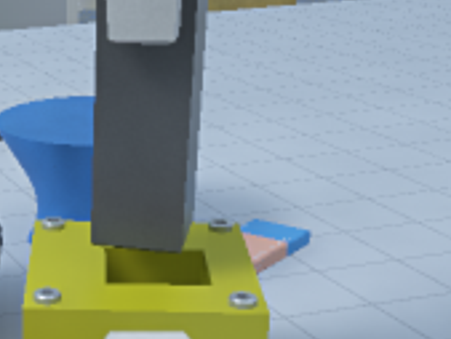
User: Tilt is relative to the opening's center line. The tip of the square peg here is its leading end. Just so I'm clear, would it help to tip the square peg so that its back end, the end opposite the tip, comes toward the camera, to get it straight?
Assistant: No
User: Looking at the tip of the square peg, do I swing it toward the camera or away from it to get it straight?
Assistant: Toward
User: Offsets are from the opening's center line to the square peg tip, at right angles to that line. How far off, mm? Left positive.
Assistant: 3.6 mm
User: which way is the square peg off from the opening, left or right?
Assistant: left
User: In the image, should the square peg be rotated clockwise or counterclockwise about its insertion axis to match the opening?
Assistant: counterclockwise
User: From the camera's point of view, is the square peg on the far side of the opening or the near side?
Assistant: The far side
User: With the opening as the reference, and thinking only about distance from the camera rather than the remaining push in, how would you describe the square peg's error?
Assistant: Further from the camera than the target
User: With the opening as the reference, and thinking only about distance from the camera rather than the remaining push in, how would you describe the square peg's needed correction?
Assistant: Closer to the camera
